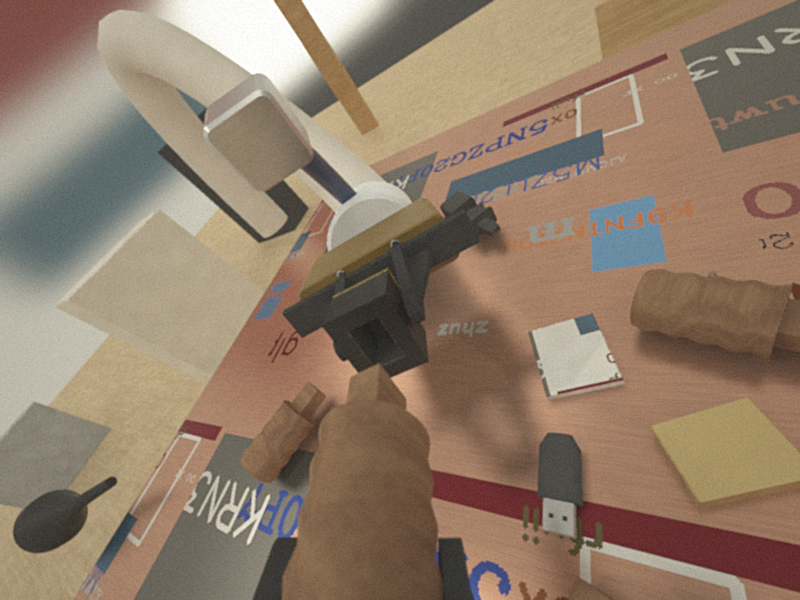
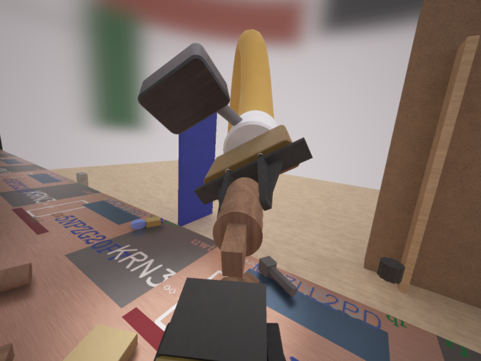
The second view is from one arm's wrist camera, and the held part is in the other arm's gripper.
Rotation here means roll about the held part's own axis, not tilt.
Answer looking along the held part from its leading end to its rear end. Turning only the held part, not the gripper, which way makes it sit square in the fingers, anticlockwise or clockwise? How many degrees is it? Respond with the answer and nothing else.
anticlockwise, 29°
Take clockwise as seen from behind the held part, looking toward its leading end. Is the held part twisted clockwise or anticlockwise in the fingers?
anticlockwise
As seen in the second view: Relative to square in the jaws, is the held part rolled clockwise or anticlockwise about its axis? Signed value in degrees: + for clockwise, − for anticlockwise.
29
